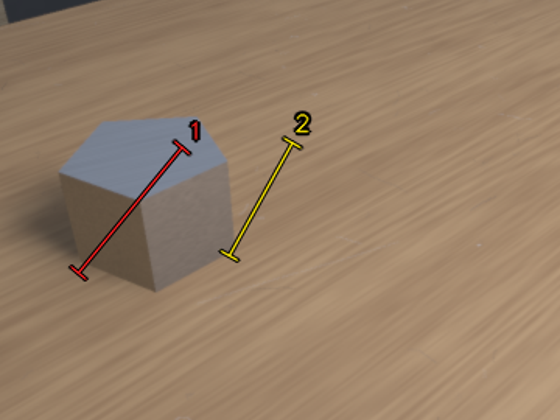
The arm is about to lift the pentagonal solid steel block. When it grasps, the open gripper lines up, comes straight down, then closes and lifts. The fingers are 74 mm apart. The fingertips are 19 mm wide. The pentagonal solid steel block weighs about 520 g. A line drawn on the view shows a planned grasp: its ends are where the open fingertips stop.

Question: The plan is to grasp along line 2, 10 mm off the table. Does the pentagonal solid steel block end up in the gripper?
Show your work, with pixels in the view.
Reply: Open fingertips: (229, 255) and (292, 142)
Way in: clear.
The fingers overlap it by 27 mm from their tips.
They only catch its edge, so the first finger pushes it aside.
Answer: No
